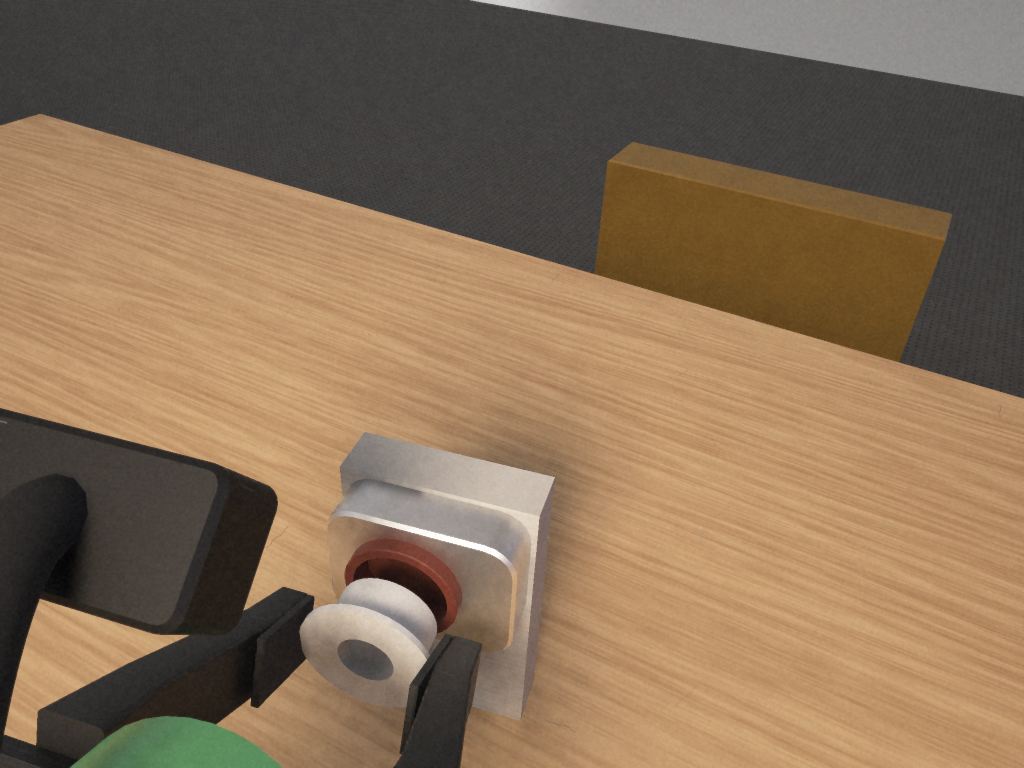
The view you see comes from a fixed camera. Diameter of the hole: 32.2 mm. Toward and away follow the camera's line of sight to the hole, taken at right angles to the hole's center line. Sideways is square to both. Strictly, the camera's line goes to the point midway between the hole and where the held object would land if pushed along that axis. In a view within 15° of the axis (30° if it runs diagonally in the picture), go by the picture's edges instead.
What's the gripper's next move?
It's lined up and straight, so slide it straight in.
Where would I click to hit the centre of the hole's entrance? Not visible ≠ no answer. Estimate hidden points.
(399, 594)
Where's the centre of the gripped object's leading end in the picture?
(389, 614)
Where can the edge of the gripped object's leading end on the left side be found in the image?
(343, 591)
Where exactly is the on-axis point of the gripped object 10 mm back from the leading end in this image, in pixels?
(375, 640)
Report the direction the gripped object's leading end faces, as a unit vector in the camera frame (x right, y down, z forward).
[0.29, -0.55, 0.78]
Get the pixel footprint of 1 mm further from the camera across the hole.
1.9
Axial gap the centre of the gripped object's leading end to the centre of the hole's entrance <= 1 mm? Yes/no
no
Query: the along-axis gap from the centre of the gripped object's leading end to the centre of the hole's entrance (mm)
8.3
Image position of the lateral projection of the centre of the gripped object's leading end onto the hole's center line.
(389, 614)
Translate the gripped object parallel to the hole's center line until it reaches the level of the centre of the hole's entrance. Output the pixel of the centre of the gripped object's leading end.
(399, 595)
